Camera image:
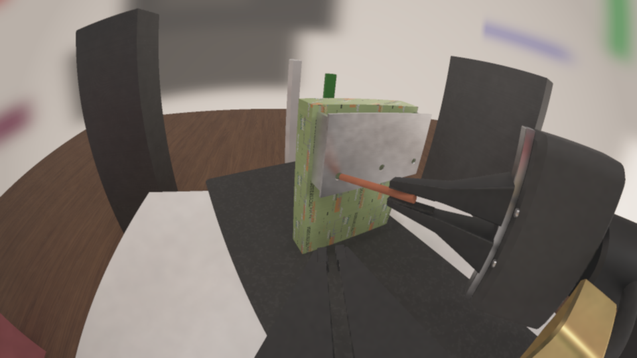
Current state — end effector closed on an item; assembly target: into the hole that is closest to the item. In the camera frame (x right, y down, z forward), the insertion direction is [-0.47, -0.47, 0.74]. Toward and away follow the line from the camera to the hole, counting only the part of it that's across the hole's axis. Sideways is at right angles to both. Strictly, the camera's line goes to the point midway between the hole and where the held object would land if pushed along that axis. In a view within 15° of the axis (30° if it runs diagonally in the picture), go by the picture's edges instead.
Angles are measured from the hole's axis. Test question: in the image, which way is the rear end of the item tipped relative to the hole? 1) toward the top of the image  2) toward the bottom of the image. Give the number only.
1

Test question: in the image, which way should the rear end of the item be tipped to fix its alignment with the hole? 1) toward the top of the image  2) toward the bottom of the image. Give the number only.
2

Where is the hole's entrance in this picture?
(338, 176)

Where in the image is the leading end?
(341, 176)

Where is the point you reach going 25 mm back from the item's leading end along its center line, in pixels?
(362, 183)

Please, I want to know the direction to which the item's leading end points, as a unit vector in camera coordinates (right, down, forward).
[-0.55, -0.20, 0.81]

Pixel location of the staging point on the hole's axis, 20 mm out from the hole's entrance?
(352, 188)

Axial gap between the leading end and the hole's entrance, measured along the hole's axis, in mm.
3 mm

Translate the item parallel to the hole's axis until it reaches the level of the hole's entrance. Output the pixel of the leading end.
(340, 175)

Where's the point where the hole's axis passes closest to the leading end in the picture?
(340, 177)

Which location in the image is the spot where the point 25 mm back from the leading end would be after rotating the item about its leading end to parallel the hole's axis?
(359, 191)
